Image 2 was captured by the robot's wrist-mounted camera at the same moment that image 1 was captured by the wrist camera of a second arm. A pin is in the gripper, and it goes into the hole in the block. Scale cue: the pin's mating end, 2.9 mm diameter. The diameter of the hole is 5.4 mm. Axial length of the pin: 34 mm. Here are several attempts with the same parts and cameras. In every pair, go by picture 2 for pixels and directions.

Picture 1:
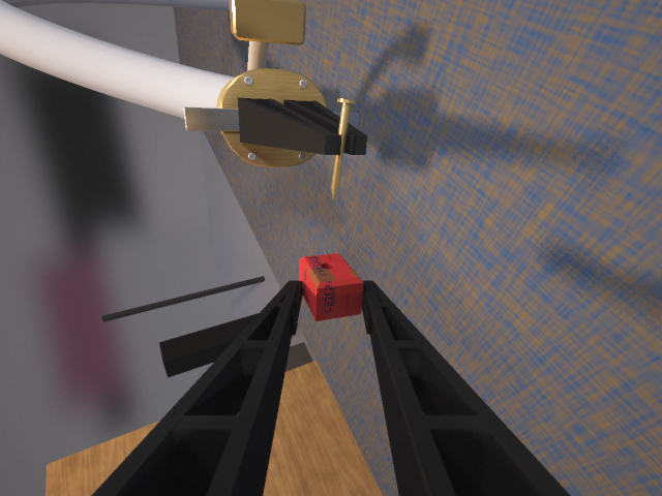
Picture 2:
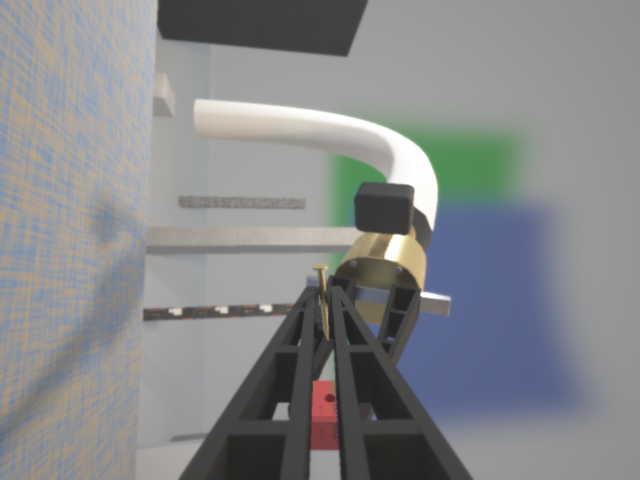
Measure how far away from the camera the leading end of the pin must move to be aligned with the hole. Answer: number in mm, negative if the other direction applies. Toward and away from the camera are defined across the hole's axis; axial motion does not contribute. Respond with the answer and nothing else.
-1.8

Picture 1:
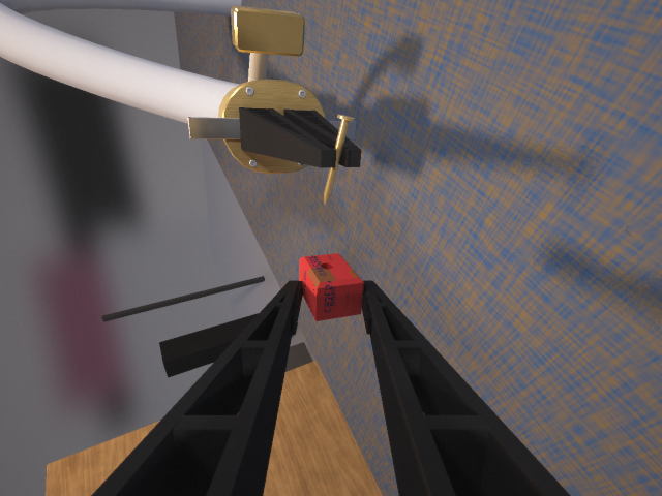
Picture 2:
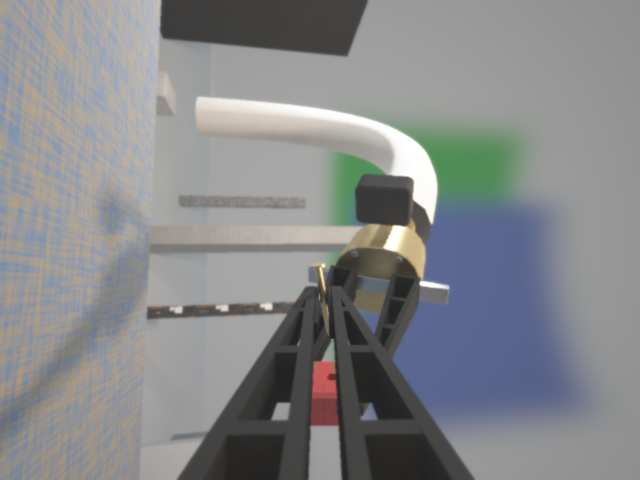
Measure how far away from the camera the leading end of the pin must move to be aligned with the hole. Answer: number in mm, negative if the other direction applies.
7.4

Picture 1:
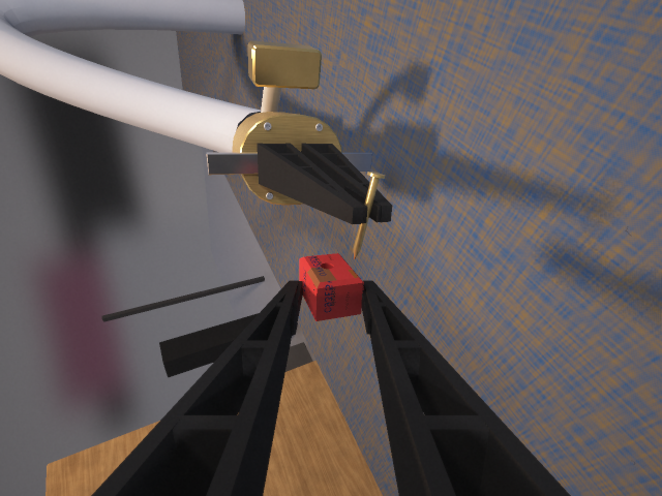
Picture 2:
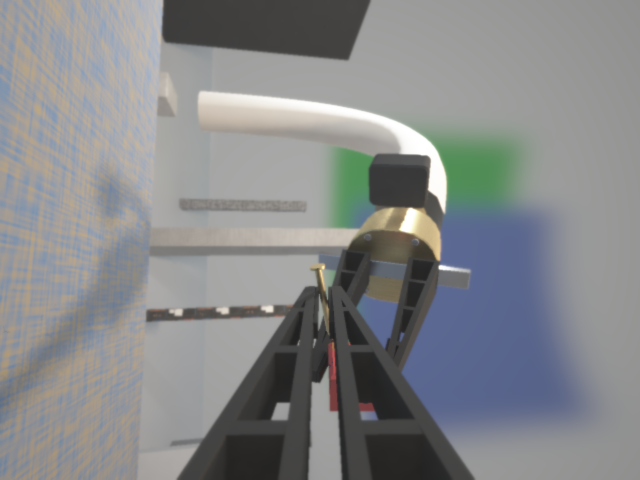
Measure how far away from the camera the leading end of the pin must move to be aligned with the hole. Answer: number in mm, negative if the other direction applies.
-5.7

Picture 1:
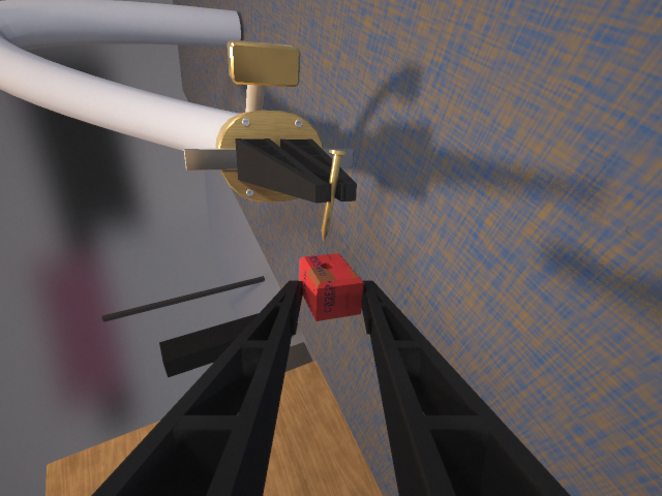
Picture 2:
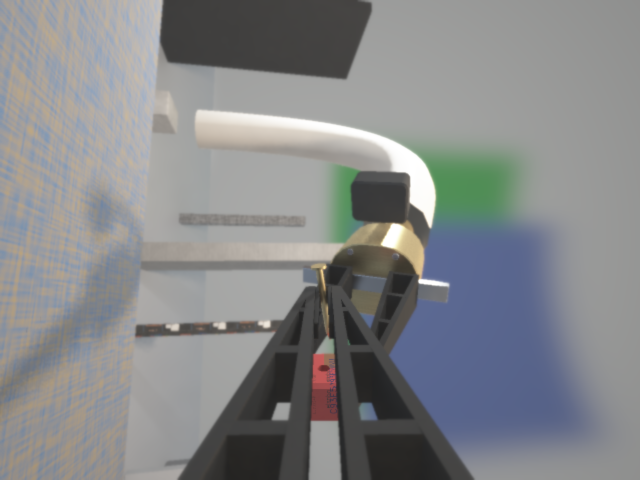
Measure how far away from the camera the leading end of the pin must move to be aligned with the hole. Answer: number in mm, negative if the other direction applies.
-2.7

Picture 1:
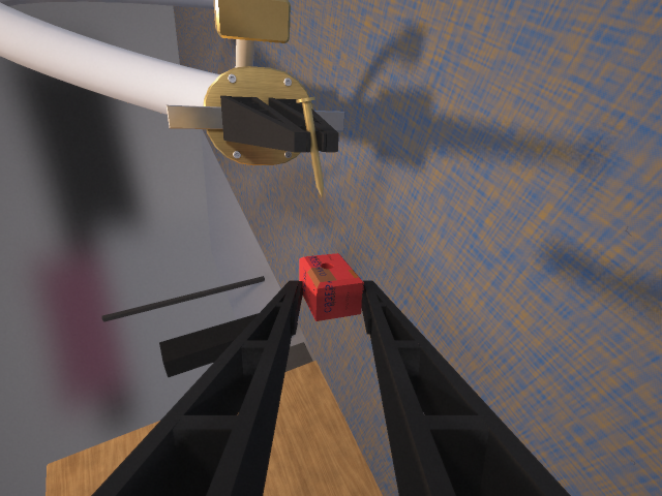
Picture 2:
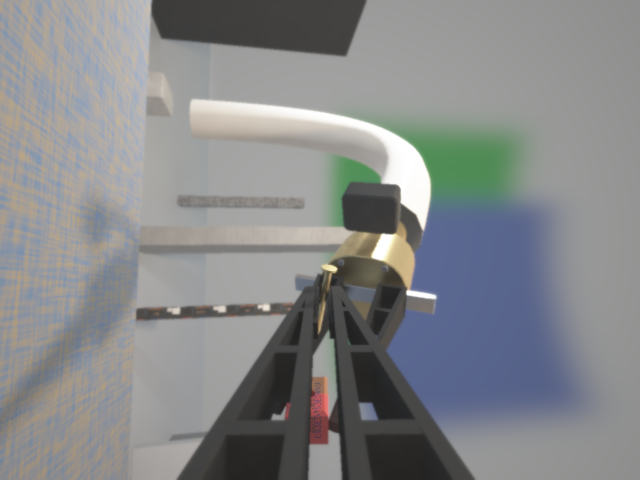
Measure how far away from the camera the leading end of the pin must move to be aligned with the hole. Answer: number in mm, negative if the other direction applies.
0.5
